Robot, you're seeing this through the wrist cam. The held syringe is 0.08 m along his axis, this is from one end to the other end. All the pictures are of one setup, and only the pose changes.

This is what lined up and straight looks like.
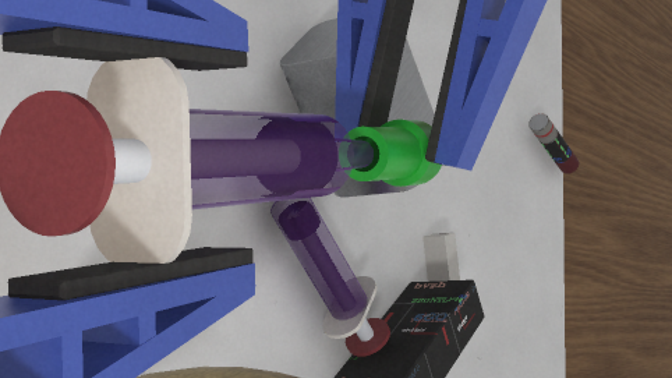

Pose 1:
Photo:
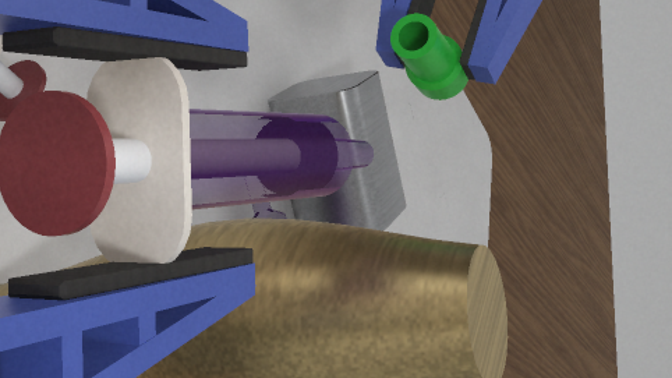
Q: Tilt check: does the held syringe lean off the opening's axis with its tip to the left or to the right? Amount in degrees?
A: Right, 8°
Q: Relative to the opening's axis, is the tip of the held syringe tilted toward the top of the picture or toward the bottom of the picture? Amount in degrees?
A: Up, 14°
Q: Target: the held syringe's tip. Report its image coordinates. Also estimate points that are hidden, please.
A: x=361, y=154
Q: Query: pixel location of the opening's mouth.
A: x=413, y=36

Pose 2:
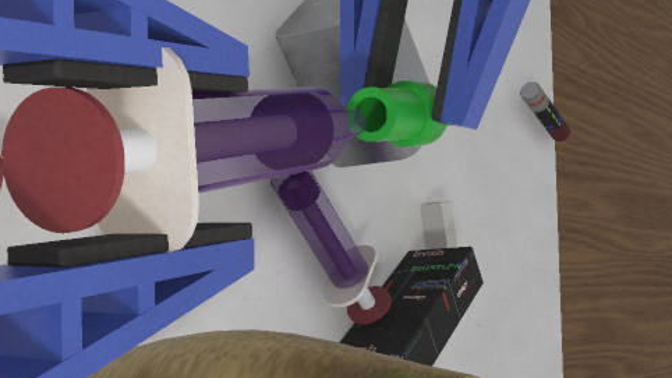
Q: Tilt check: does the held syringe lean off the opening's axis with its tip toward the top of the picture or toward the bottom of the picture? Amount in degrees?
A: Up, 2°
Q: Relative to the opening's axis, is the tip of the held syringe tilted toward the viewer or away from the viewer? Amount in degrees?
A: Away, 1°
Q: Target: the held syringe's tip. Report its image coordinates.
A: x=353, y=122
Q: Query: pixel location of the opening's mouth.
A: x=370, y=114

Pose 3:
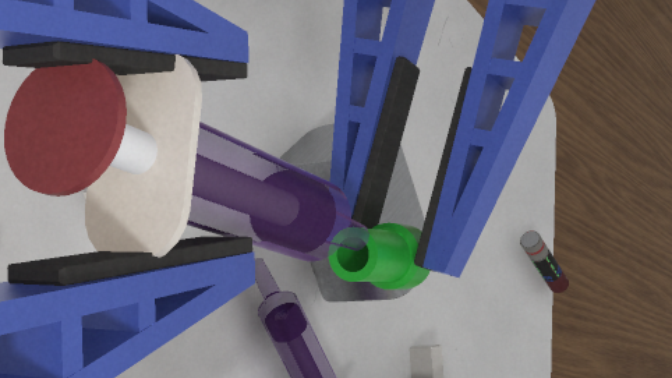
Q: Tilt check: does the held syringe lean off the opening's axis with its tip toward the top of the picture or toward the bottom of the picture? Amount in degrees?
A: Down, 7°
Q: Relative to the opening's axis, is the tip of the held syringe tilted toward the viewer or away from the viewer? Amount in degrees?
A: 0°
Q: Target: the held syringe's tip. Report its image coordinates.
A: x=356, y=236
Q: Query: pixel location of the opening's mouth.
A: x=352, y=254
